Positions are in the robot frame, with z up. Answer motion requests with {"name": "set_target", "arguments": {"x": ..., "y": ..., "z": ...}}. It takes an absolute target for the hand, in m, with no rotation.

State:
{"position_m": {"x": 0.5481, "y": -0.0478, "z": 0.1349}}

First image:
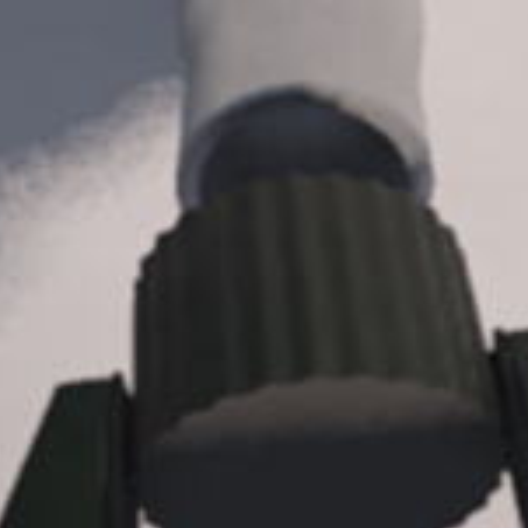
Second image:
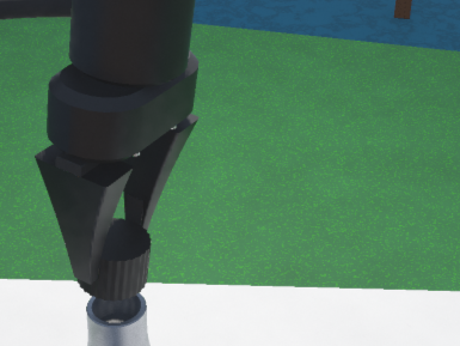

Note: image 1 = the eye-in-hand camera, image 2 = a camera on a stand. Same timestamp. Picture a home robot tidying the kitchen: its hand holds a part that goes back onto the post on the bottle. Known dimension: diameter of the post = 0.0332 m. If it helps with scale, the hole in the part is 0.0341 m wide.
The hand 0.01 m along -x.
{"name": "set_target", "arguments": {"x": 0.5381, "y": -0.0478, "z": 0.1349}}
